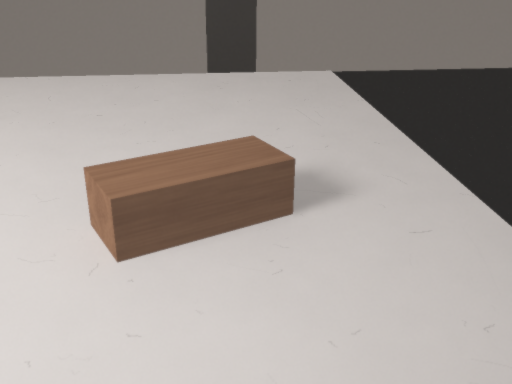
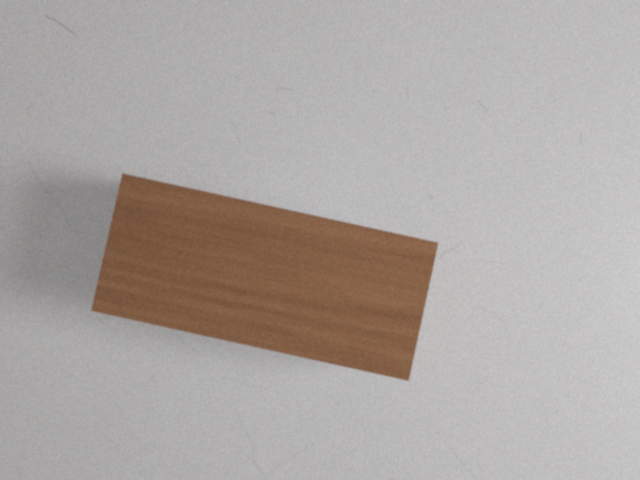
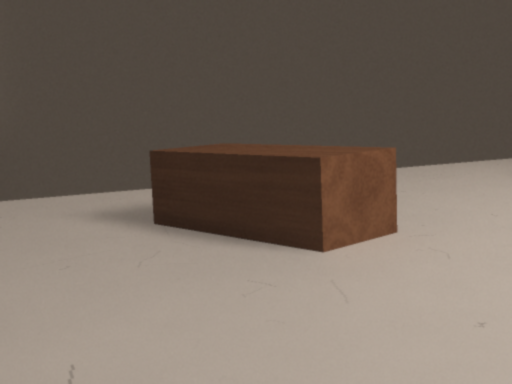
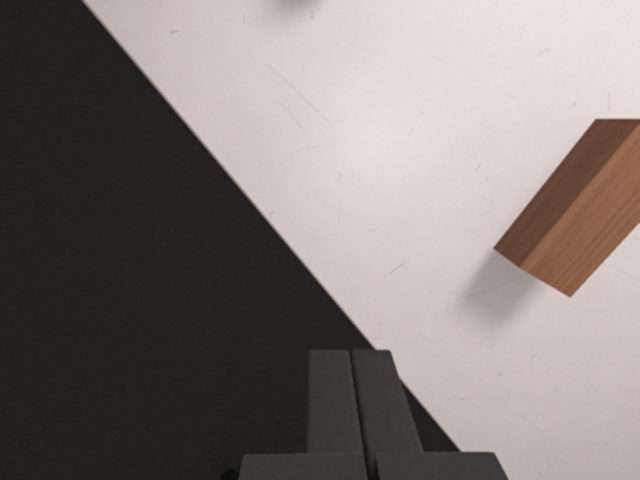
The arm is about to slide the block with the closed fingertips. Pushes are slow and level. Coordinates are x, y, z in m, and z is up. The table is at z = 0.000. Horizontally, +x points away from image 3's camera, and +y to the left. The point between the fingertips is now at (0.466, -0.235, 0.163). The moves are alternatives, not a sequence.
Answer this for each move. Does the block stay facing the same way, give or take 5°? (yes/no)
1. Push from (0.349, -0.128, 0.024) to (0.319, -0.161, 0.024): yes
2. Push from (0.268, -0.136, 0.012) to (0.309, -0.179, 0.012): no
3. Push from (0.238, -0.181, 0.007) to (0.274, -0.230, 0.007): no
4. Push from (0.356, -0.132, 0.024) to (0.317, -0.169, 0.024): yes
